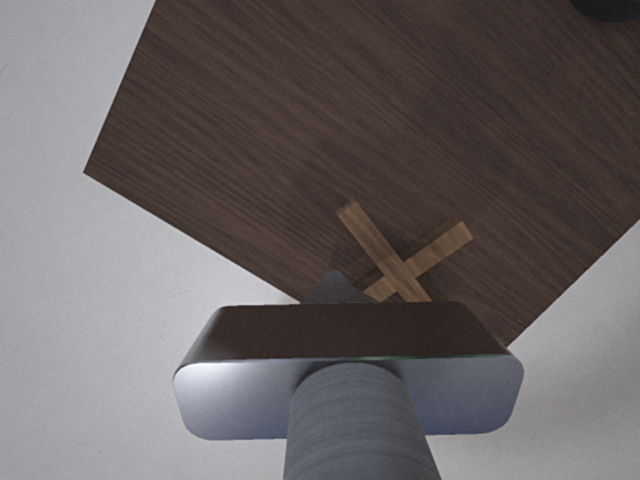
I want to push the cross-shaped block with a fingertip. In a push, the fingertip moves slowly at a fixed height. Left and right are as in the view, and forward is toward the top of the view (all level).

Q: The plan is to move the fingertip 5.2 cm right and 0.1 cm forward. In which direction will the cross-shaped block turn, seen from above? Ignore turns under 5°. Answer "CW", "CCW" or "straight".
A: straight

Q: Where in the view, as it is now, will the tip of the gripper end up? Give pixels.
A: (405, 272)

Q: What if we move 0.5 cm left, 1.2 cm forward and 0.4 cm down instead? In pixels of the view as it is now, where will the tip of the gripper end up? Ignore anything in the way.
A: (325, 256)

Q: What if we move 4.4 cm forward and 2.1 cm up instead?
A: (335, 219)

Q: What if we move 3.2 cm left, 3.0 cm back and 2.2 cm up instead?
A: (284, 330)

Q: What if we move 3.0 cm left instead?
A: (289, 274)
